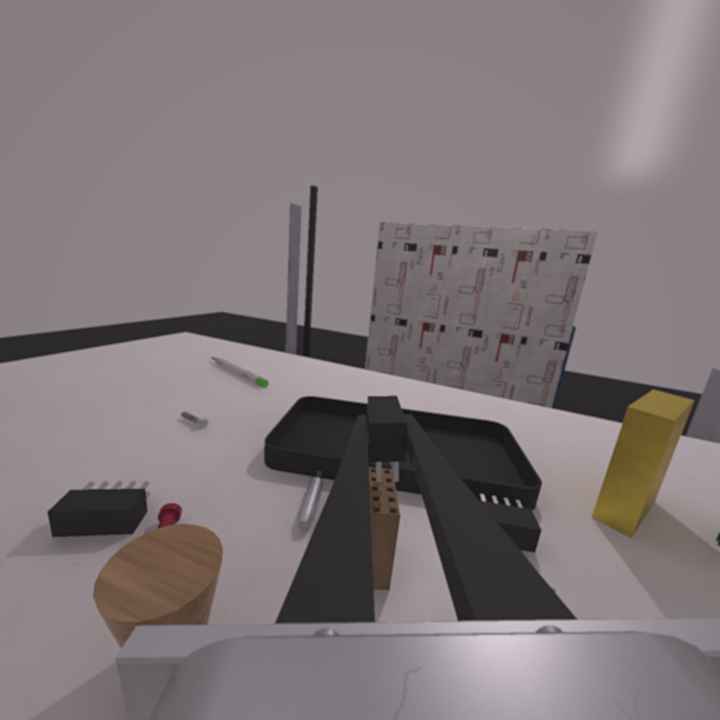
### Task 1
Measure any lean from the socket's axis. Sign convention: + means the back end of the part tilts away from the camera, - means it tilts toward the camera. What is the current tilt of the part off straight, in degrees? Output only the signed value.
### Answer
+4

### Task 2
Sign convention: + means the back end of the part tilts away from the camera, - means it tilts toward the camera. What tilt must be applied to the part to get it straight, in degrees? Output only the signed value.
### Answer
-4

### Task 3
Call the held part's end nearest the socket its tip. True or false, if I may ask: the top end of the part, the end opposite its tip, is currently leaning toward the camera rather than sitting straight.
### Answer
False

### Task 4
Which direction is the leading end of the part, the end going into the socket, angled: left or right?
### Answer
right

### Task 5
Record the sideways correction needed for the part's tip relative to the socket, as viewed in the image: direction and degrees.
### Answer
Left, 7°
